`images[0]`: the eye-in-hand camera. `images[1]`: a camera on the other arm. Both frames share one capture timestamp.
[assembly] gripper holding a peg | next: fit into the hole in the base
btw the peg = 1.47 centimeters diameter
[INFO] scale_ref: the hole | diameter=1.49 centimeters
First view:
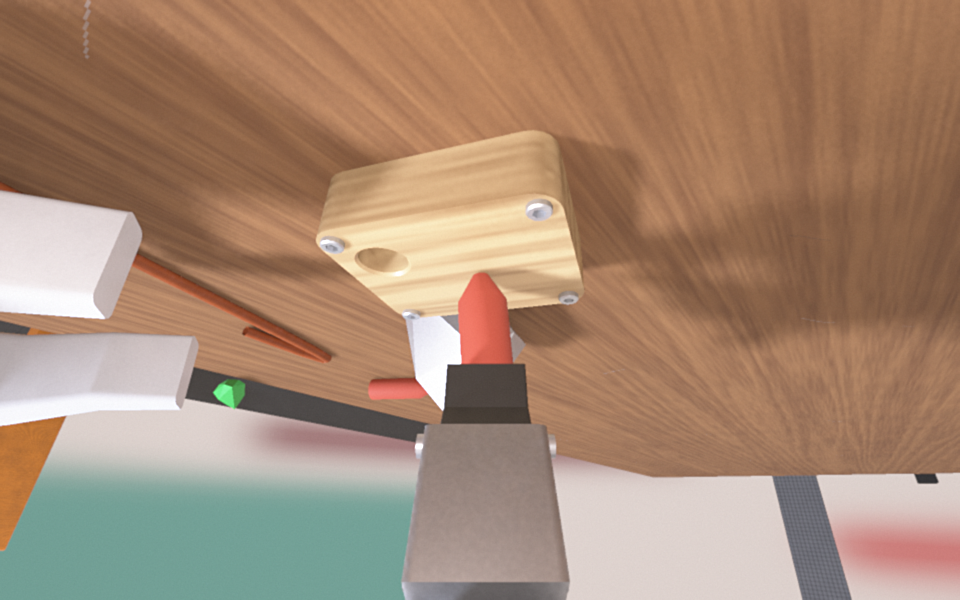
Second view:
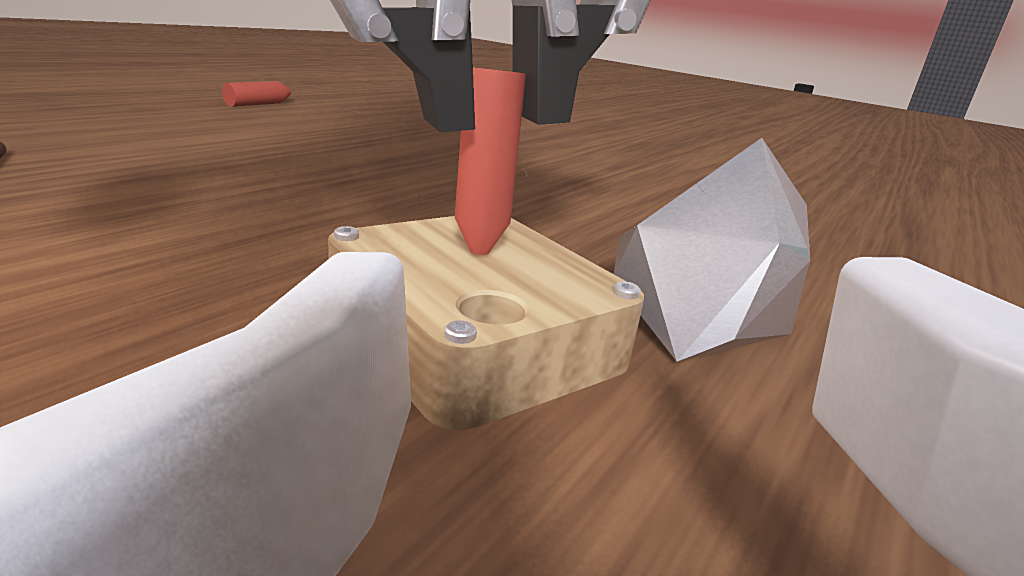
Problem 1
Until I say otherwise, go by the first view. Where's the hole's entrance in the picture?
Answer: [383, 262]
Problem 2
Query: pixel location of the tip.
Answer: [480, 276]
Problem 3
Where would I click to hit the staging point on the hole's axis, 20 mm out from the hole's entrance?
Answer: [373, 324]
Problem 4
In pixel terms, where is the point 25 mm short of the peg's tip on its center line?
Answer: [486, 354]
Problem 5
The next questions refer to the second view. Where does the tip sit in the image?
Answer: [479, 252]
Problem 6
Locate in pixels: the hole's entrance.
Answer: [492, 306]
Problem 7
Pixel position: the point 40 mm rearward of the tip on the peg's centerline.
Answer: [493, 95]
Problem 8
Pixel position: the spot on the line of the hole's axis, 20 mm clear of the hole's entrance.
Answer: [502, 221]
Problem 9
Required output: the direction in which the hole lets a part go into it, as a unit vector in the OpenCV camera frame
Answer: [-0.11, 0.90, 0.42]
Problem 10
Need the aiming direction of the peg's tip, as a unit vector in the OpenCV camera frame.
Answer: [-0.10, 0.94, 0.33]
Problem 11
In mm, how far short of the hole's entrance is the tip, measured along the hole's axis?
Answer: 0.9 mm
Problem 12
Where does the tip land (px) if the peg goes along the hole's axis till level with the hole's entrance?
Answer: [479, 255]
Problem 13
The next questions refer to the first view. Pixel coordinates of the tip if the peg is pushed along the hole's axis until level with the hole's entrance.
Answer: [480, 273]
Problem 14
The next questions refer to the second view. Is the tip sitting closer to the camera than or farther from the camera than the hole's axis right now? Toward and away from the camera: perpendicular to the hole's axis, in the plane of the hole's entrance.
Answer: Farther
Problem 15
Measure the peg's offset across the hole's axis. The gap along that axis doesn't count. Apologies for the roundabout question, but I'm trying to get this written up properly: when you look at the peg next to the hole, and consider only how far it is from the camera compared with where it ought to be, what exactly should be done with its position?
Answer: Move it closer to the camera
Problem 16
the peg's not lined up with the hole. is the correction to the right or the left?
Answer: to the right
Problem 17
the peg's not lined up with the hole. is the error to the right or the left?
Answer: to the left
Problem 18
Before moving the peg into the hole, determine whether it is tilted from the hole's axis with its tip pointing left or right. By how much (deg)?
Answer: 0°
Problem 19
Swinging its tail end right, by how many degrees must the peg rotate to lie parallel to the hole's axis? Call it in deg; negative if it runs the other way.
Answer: 0
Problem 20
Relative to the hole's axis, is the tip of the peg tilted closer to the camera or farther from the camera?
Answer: Closer
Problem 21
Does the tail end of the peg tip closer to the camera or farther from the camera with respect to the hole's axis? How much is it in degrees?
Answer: Farther, 6°
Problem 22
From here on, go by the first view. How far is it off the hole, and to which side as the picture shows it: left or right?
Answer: 29.4 mm to the right
